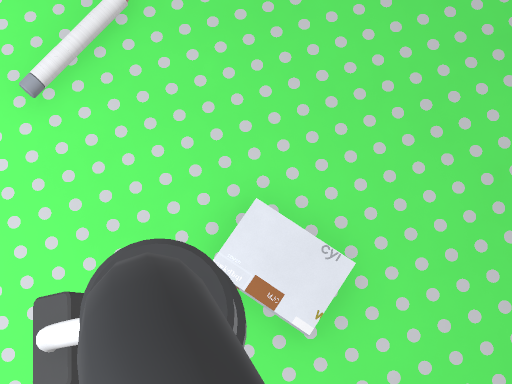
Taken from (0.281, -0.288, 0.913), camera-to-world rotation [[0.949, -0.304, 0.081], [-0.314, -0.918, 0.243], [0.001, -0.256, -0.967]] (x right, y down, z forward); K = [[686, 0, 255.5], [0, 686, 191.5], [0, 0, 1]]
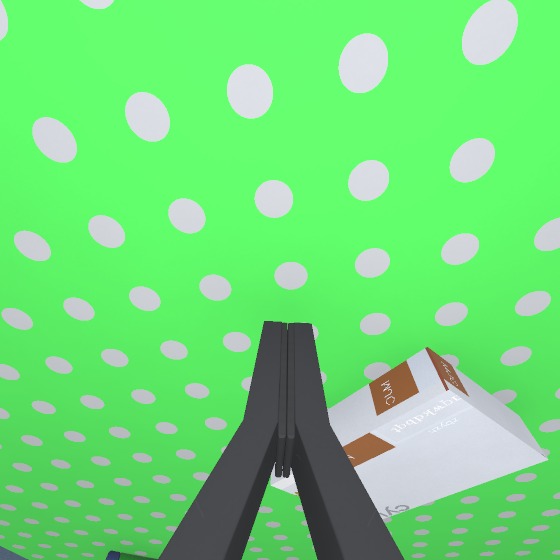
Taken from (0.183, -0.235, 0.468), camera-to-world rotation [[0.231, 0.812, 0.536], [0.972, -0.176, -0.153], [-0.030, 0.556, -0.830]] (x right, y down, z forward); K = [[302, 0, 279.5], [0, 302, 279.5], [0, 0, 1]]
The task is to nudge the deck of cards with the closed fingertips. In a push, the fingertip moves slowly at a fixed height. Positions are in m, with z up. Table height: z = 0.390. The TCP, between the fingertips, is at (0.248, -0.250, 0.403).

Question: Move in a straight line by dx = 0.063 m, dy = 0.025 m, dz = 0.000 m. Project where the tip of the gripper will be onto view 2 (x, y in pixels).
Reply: (383, 445)

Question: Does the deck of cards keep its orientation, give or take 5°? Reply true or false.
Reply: true

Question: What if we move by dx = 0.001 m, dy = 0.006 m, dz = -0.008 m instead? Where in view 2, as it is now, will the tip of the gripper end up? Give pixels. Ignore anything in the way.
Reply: (306, 324)

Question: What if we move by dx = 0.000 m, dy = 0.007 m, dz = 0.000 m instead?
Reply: (308, 340)
